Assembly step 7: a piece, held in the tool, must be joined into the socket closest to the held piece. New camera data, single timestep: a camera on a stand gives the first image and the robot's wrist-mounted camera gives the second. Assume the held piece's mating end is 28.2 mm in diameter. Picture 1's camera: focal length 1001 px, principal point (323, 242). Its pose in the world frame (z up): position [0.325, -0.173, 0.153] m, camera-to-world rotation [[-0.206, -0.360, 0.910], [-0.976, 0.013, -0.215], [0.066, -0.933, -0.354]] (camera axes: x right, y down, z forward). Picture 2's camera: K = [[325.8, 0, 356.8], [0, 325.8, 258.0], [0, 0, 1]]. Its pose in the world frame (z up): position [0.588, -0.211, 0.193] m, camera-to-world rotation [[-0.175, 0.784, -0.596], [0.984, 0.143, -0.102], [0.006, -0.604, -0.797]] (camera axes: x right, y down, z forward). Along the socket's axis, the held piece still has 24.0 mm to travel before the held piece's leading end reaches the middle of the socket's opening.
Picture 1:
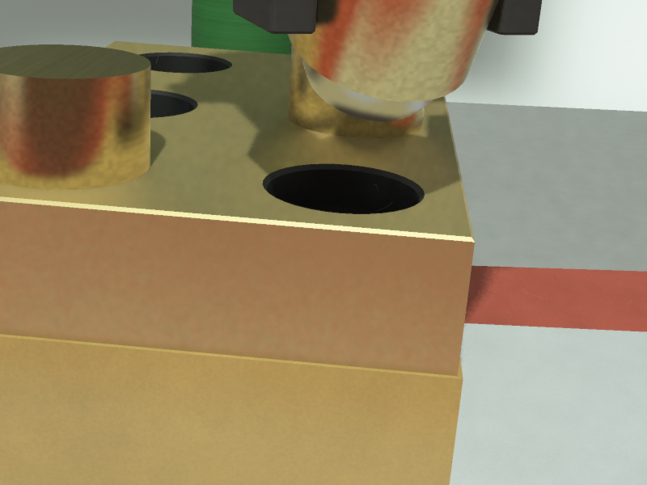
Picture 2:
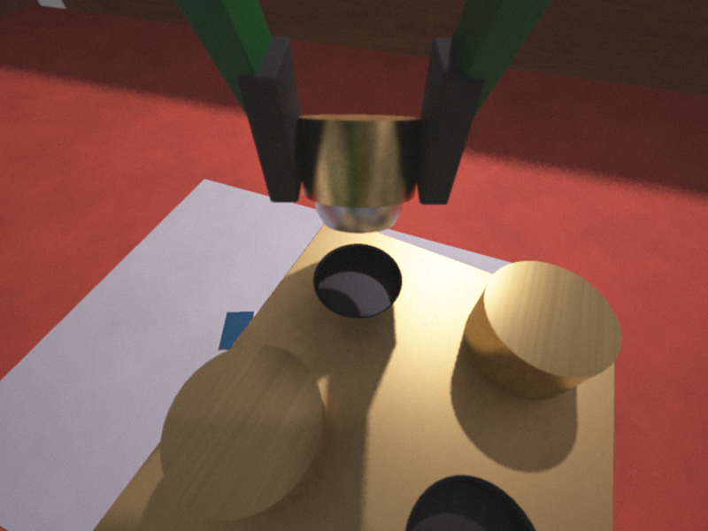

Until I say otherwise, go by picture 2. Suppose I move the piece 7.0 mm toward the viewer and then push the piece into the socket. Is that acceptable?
Not yet. Tilt the piece's top 27° toward the viewer, pivoting on its leading end. Then make that move, and push it straight in.
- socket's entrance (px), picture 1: (343, 187)
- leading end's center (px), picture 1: (366, 80)
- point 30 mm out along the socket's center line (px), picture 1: (354, 43)
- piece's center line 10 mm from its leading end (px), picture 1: (379, 39)
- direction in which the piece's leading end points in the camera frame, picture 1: [-0.22, 0.67, 0.71]
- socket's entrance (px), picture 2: (358, 277)
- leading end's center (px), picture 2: (358, 220)
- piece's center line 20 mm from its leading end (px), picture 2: (359, 158)
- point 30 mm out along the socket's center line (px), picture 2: (358, 223)
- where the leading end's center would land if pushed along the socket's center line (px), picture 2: (358, 263)
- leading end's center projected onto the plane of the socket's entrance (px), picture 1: (356, 197)
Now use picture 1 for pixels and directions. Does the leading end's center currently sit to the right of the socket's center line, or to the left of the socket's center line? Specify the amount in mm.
right, 2.9 mm
